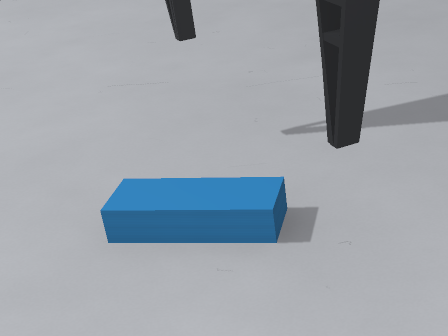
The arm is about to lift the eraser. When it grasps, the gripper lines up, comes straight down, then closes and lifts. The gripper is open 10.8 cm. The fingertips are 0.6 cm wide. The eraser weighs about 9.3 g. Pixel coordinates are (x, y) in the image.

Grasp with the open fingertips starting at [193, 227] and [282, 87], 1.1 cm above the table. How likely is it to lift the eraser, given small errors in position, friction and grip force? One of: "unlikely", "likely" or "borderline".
borderline
